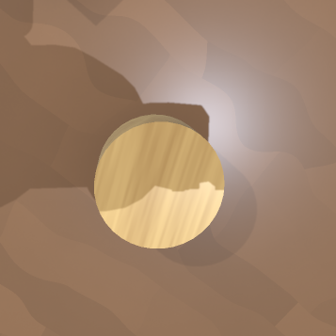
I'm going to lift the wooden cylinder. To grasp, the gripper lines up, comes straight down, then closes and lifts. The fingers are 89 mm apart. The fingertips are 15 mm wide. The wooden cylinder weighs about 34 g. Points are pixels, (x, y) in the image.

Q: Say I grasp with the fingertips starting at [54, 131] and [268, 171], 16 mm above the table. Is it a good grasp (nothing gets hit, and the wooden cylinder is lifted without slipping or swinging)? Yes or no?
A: Yes
